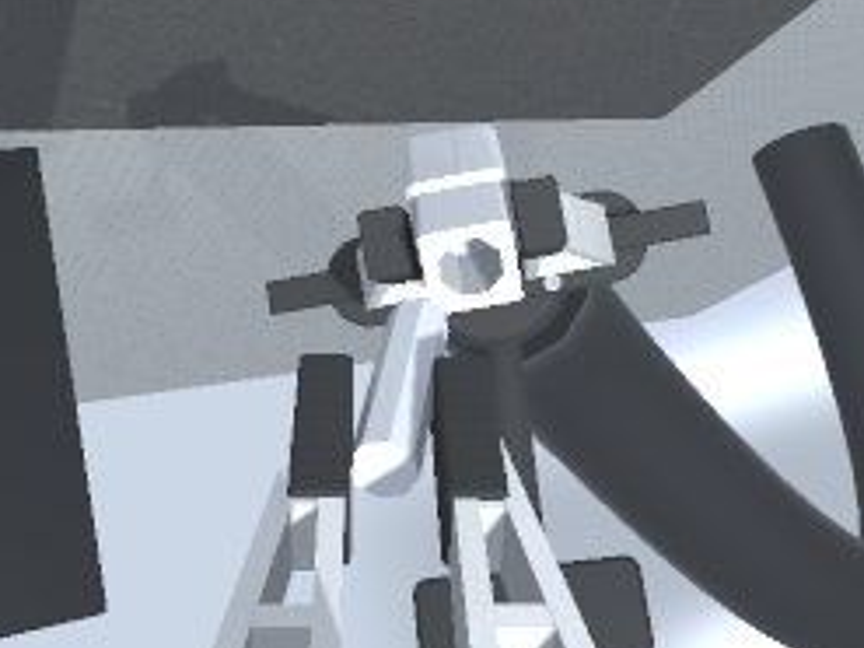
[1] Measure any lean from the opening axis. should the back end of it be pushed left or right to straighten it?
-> right
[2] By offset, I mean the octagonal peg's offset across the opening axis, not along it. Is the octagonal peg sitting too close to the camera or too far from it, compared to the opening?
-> Too far
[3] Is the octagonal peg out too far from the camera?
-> Yes
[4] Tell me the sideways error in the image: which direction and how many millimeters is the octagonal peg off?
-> Left, 9.4 mm
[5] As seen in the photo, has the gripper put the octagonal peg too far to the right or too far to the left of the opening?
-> It has put it too far to the left.
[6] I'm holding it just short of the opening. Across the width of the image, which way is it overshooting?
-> To the left.
